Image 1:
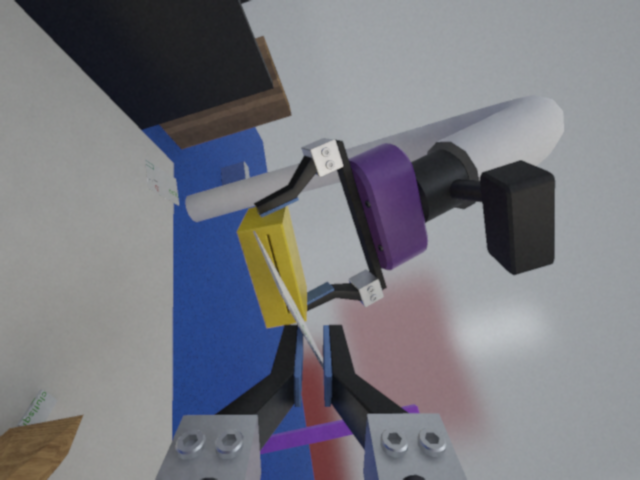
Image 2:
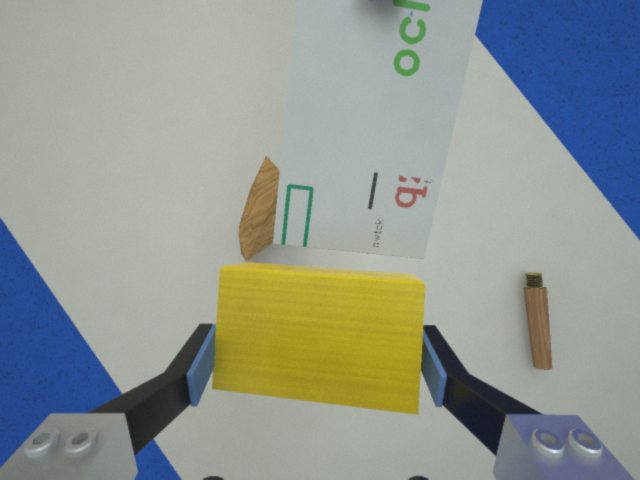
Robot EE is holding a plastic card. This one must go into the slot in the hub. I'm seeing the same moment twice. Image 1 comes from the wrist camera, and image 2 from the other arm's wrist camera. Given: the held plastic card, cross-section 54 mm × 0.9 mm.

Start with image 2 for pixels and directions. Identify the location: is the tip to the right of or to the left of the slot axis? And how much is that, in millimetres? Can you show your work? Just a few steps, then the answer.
Tip at [350, 251], slot at [328, 271]
Gap along the axis ≈ 7.7 mm
Pushed straight in, it lands at [348, 273]
Its miss has a component of 19.8 px right
Scale that way ≈ 2.82 px/mm
Offset = 19.8 / 2.82 = 7.0 mm
So: Right, 7.0 mm
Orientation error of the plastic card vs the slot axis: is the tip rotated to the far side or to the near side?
Far side
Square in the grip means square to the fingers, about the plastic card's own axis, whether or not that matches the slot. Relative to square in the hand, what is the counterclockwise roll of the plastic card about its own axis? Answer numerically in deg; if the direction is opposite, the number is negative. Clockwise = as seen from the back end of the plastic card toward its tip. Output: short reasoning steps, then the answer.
Across its tip, its midline runs from [277, 243] to [419, 258]
Square in the fingers, that would run from [285, 235] to [424, 269]
So it's rolled about 26° counterclockwise
So: 26
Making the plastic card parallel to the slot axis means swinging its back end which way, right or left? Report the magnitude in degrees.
Left, 5°
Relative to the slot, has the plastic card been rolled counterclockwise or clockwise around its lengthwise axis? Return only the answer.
Counterclockwise
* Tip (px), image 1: [276, 271]
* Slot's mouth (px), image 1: [278, 276]
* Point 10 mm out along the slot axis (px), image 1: [277, 285]
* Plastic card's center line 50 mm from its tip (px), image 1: [295, 310]
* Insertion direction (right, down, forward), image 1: [-0.04, -0.40, 0.92]
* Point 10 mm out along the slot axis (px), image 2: [330, 243]
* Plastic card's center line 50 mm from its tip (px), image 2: [374, 100]
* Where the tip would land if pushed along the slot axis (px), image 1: [277, 265]
